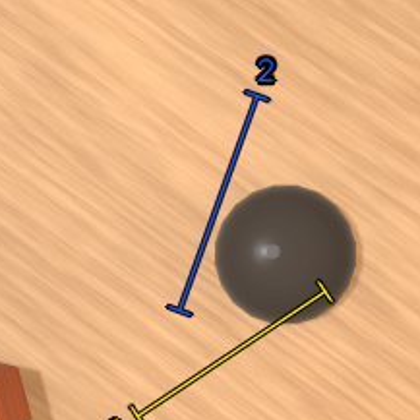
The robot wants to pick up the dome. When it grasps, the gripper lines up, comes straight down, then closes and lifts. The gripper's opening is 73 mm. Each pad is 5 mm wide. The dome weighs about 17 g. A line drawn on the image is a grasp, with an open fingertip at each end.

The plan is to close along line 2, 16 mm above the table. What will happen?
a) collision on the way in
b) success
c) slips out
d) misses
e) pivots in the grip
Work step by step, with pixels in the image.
Open fingertips: (179, 310) and (257, 95)
Way in: clear.
Between the pads: nothing. They close 3 mm to the side of it.
Answer: d
